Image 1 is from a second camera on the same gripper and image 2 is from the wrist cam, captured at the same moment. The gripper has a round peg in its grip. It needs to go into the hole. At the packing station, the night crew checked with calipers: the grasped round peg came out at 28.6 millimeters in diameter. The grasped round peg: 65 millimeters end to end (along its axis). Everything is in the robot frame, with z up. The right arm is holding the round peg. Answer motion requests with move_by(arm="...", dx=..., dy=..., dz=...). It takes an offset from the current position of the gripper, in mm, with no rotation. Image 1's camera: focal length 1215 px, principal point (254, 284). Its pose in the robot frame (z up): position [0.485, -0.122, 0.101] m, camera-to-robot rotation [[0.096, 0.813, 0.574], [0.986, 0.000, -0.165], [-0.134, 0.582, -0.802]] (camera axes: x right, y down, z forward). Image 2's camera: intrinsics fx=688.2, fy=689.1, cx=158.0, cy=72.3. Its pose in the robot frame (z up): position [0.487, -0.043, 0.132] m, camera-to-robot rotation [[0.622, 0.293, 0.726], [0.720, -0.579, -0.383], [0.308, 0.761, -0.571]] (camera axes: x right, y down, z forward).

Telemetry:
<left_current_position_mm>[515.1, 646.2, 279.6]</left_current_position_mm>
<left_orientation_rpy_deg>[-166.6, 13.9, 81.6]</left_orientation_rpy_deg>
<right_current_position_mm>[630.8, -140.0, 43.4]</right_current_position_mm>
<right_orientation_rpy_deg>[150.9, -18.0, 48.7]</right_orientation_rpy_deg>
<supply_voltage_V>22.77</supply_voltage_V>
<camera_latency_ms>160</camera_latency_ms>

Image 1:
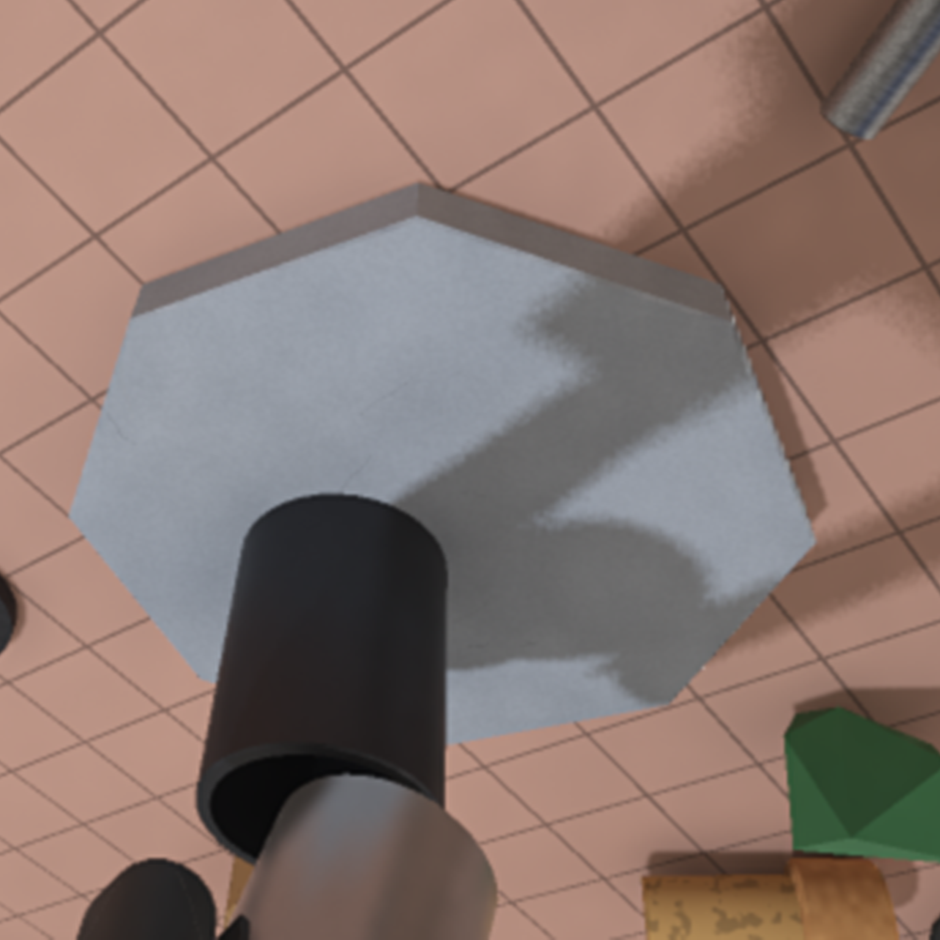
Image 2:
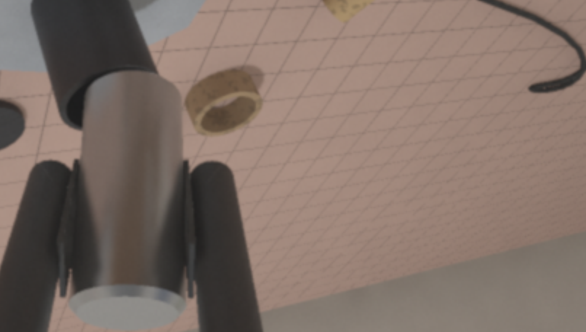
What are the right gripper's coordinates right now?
[630.8, -140.0, 43.4]
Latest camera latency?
160 ms
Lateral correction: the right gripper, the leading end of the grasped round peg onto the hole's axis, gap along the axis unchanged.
move_by(arm="right", dx=2.6, dy=-9.6, dz=0.0)
